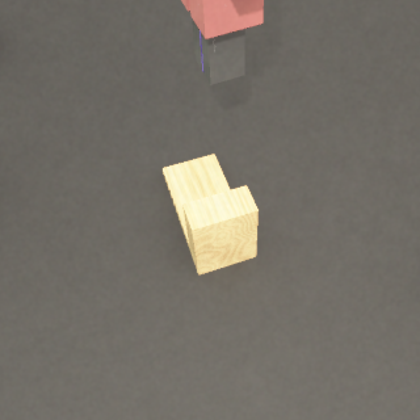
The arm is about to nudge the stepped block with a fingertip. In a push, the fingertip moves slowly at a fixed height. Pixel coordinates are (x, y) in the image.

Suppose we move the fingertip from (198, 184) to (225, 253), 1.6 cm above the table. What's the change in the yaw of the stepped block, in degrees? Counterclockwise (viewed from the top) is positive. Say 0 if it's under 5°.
0
